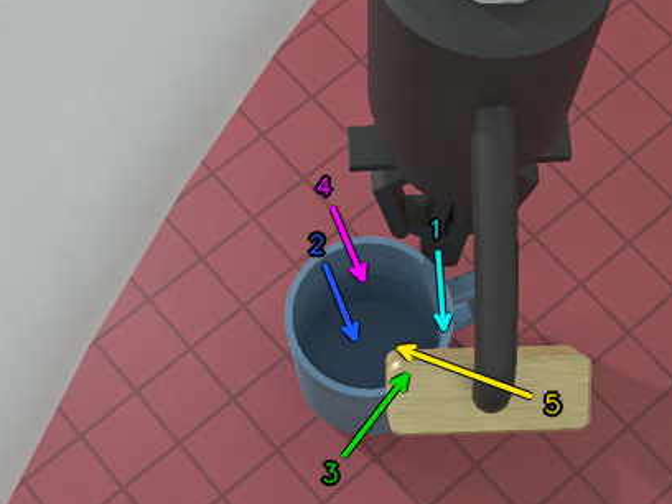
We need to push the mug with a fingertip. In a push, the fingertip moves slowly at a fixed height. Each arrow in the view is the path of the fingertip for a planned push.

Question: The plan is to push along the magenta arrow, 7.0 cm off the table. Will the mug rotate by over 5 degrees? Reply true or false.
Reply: false

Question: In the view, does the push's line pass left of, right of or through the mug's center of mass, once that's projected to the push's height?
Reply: Through it

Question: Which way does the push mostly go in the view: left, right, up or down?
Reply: down

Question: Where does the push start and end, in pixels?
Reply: From [333, 208] to [362, 279]
